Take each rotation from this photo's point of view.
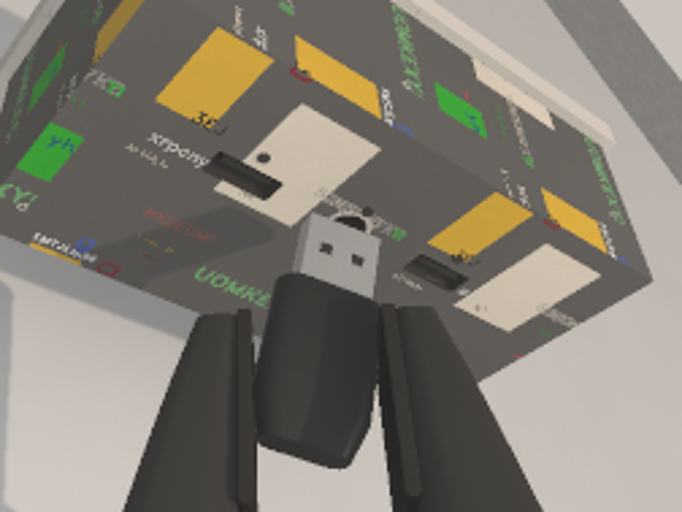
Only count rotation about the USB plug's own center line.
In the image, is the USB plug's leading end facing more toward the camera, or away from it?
Away
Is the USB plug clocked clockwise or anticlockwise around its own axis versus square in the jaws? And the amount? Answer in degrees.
23° clockwise
